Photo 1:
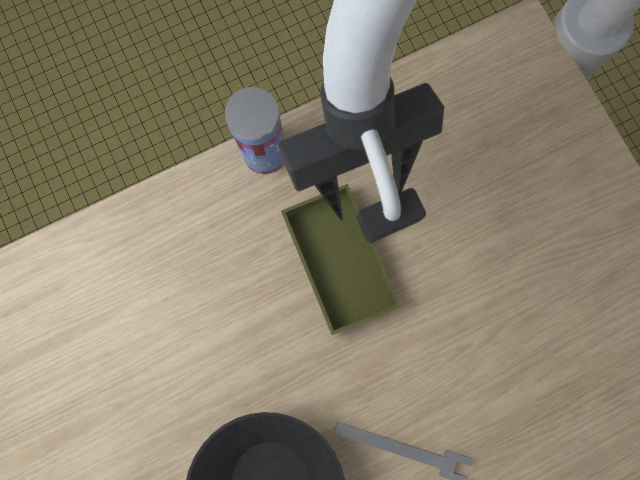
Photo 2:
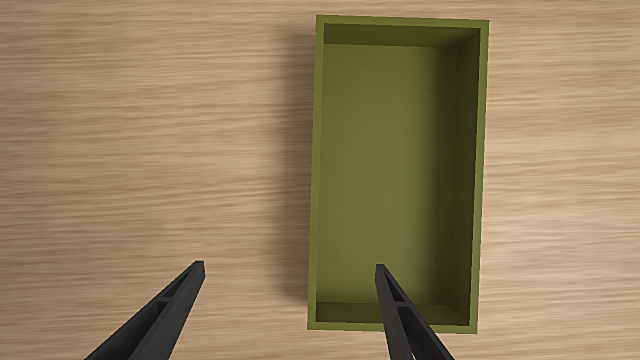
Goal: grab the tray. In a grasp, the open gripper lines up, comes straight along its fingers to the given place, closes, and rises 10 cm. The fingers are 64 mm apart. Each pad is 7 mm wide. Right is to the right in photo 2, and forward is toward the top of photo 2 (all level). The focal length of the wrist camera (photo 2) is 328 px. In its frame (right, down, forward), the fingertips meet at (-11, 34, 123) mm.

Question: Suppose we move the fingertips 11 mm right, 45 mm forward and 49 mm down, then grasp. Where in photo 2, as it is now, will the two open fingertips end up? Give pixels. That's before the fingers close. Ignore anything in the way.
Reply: (257, 156) and (379, 158)

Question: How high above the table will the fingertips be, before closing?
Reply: 17 mm

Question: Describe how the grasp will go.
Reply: It's held firmly, and lifts cleanly.

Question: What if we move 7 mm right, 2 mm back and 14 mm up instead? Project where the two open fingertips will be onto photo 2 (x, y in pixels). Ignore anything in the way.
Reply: (210, 287) and (402, 291)

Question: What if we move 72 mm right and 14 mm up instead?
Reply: (406, 280) and (597, 284)

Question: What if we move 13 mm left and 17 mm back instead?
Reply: (169, 313) and (339, 316)

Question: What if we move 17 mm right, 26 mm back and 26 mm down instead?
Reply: (262, 309) and (402, 311)

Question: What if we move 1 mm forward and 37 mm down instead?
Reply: (230, 244) and (362, 247)

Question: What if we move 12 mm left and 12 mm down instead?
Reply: (184, 260) and (340, 263)

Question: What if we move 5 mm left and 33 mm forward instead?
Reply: (191, 180) and (362, 184)

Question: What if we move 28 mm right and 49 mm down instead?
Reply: (289, 241) and (412, 244)
